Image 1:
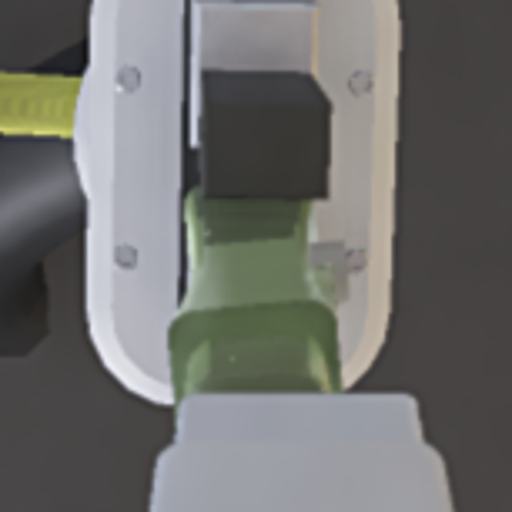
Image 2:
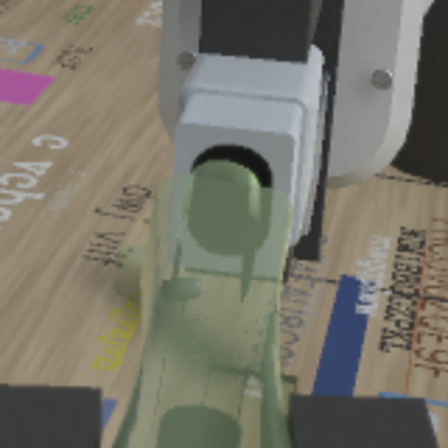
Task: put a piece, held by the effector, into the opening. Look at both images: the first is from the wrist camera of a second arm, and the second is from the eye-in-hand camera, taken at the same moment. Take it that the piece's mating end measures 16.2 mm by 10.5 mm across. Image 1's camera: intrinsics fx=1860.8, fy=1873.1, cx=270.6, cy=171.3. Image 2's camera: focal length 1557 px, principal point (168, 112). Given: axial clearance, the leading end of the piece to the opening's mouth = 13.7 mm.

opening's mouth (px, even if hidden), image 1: (297, 477)
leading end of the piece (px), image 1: (258, 419)
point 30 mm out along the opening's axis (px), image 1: (294, 362)
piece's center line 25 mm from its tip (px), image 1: (256, 352)
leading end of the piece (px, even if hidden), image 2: (219, 211)
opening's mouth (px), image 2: (229, 201)
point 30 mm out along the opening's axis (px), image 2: (202, 287)
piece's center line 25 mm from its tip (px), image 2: (212, 287)
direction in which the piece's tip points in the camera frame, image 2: [0.06, -0.33, 0.94]
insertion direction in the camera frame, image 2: [0.16, -0.33, 0.93]
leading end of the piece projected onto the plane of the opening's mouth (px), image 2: (230, 176)
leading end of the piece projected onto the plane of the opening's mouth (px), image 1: (257, 475)

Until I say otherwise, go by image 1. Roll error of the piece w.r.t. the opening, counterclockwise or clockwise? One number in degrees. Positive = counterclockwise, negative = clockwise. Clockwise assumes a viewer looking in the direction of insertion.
-5.3

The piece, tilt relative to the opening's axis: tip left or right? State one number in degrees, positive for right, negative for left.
0.9

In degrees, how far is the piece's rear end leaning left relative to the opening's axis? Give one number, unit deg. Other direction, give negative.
0.9

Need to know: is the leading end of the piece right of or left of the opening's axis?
left

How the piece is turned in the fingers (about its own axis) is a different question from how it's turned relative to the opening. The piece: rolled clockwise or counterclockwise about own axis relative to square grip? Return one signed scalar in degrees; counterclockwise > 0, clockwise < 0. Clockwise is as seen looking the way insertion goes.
-6.9

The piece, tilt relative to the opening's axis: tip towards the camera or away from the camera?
towards
